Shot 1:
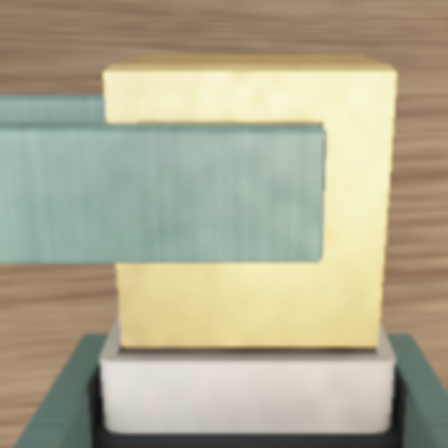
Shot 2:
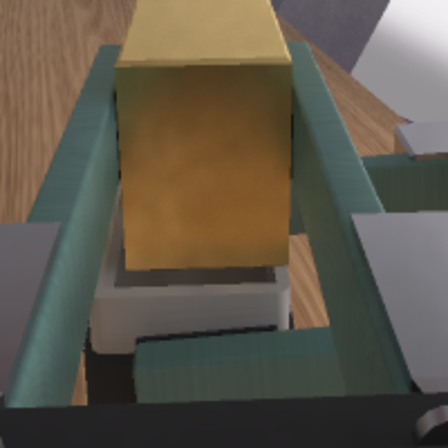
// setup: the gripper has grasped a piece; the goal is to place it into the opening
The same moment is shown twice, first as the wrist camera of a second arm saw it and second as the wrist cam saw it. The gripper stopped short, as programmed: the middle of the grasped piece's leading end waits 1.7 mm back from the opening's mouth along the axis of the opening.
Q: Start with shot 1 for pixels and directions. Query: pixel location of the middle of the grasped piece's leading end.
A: (249,314)
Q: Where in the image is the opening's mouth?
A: (247,316)
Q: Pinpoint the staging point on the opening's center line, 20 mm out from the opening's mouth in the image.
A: (247,201)
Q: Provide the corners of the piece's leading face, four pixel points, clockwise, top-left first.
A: (150,286), (347,286), (370,348), (128,348)
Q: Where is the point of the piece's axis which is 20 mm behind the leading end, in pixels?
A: (249,195)
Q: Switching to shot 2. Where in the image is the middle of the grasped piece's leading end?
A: (206,210)
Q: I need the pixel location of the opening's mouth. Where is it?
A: (190,219)
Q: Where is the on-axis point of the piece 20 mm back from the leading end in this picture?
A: (205,121)
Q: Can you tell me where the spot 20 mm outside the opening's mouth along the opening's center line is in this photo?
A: (188,130)
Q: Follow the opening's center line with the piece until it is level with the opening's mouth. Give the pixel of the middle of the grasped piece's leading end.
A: (206,217)
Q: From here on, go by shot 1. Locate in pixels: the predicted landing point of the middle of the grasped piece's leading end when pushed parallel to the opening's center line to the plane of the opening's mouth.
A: (249,324)
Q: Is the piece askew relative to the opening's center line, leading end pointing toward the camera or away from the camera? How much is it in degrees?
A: 0 degrees
